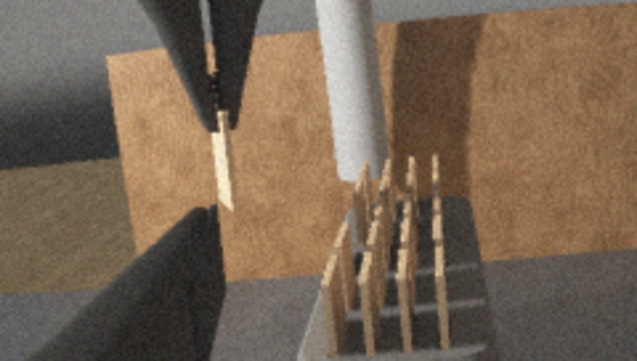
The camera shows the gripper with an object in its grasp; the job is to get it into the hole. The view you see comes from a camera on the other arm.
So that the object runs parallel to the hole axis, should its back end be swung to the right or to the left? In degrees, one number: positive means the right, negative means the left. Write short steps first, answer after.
Leading end at [229, 205]
30 mm back along its center line: [218, 115]
If it were straight, that would be at [216, 115]
The difference has a component of 1.9 px to the right
At about 3.08 px/mm, that's 1.9 / 3.08 = 0.6 mm
Its back end leans asin(0.6 / 30) = 1° that way, so its leading end points to the left
Answer: -1
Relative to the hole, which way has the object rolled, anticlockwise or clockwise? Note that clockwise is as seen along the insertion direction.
Anticlockwise
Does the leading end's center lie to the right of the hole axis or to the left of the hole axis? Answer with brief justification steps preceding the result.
Leading end at [229, 205], hole at [357, 263]
Gap along the axis ≈ 23.3 mm
Pushed straight in, it lands at [239, 272]
Its miss has a component of 118.4 px to the left
Scale that way ≈ 3.01 px/mm
Offset = 118.4 / 3.01 = 39.3 mm
Answer: Left
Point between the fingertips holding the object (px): [220, 129]
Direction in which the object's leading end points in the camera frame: [0.09, 0.98, 0.20]
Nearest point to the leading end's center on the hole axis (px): [349, 195]
